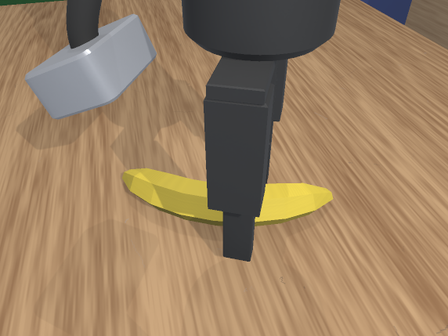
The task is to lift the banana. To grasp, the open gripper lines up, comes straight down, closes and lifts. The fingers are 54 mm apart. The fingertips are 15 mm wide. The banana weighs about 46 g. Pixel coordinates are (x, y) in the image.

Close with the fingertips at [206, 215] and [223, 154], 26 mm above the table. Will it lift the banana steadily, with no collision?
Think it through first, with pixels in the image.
Way in: clear.
Between the pads: nothing. They close 3 mm short of it.
Answer: No
